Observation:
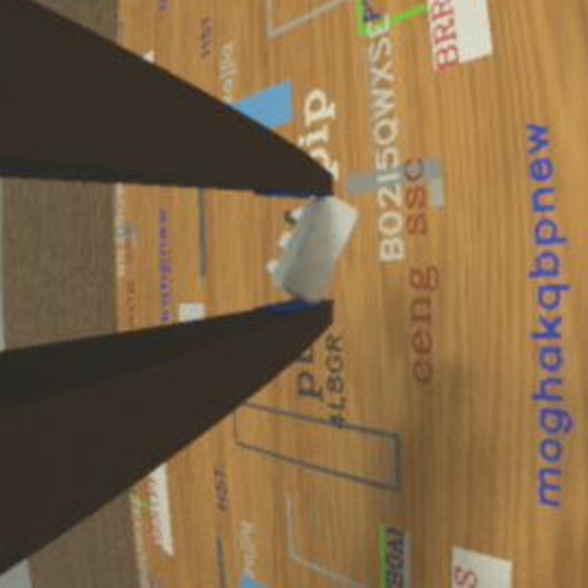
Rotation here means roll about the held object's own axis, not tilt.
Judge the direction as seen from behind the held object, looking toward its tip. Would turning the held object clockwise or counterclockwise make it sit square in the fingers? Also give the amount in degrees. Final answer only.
26° counterclockwise
